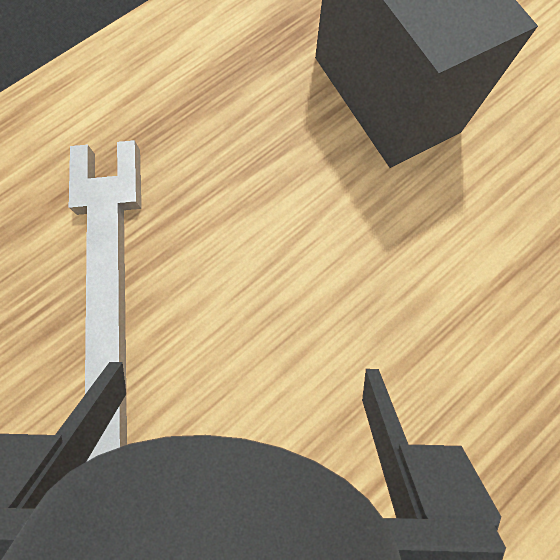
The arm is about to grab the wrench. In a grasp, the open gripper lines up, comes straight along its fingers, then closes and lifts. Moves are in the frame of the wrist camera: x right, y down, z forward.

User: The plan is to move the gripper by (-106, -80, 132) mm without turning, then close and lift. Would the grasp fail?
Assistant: Yes

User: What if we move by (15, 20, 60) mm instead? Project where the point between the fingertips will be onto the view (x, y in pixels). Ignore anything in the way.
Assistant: (289, 392)

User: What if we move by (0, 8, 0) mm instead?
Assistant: (244, 403)

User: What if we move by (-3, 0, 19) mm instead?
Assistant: (239, 366)

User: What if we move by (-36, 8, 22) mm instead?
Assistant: (152, 386)

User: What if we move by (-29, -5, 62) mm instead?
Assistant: (193, 335)

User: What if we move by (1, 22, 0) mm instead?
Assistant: (248, 449)

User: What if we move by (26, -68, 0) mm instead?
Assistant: (327, 161)

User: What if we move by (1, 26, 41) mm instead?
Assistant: (255, 418)
